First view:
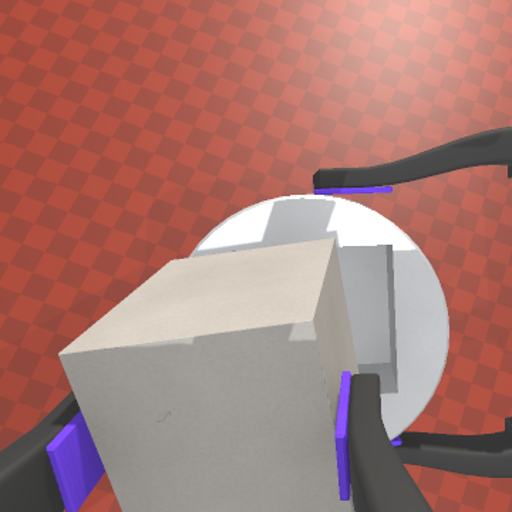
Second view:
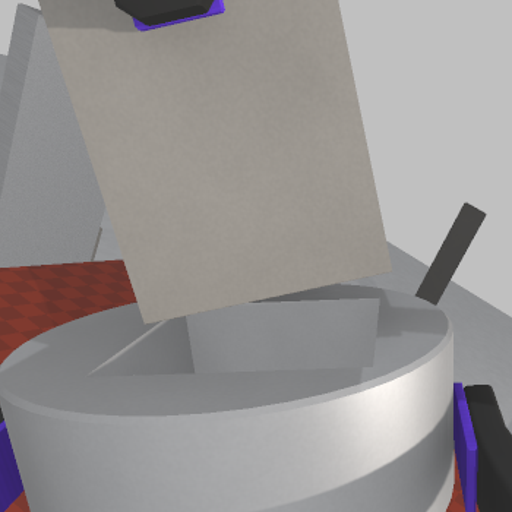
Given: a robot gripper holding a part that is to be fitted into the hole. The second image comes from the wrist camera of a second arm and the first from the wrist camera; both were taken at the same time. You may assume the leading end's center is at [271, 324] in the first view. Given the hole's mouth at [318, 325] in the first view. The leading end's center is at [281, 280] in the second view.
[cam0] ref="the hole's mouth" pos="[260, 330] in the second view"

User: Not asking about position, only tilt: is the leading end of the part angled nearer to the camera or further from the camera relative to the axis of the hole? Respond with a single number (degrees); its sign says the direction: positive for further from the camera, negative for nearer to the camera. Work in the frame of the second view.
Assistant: -5

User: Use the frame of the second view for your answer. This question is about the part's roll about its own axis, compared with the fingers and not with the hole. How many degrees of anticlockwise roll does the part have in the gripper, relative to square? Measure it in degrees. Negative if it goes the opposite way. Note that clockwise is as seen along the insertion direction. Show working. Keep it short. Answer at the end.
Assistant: Across its leading end, its midline runs from [178, 302] to [382, 259]
Square in the fingers, that would run from [181, 300] to [383, 260]
So it's rolled about 6° anticlockwise
Answer: 6

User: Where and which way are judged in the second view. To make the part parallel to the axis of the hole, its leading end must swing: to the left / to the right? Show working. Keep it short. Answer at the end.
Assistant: Leading end at [281, 280]
50 mm back along its center line: [221, 46]
If it were straight, that would be at [256, 39]
The difference has a component of 35.6 px to the left
At about 4.98 px/mm, that's 35.6 / 4.98 = 7.1 mm
Its rear end leans asin(7.1 / 50) = 8° that way, so its leading end points to the right
Answer: Left

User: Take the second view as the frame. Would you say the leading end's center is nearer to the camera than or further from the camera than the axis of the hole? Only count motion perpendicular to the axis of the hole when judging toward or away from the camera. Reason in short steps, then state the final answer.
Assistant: The second view: leading end at [281, 280], hole at [260, 330]
The first view: leading end at [271, 324], hole at [318, 325]
Let g be the gap along the axis, d the offset away from the second view's camera, and s the offset to the right in the second view
s ≈ 5.8 mm
In the second view it looks 10.9 mm out along the axis: 0.96 g + 0.27 d - 0.01 s = 10.9
In the first view it looks -14.2 mm across the axis (right is positive): -0.87 d - 0.49 s = -14.2
Solving: g = 7.7 mm, d = 13.1 mm
Answer: Further

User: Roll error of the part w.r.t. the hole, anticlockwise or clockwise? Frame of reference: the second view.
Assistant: Anticlockwise

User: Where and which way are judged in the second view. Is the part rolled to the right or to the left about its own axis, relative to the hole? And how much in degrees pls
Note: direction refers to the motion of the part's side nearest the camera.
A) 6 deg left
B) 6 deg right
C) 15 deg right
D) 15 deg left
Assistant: B

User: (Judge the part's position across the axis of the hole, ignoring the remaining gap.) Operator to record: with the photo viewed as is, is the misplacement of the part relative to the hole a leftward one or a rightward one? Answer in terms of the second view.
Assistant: Rightward
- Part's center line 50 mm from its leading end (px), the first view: [233, 409]
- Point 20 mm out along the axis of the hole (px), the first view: [314, 341]
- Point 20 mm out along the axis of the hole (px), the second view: [248, 235]
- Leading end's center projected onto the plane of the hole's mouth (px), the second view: [284, 312]
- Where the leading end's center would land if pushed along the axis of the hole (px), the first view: [274, 319]

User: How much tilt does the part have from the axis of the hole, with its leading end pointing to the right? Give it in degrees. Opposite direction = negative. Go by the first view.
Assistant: 2

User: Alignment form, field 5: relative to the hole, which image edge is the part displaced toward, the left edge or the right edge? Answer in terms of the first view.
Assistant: Left edge

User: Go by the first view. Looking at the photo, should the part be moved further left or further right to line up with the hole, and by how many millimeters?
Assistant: Further right, 14.1 mm
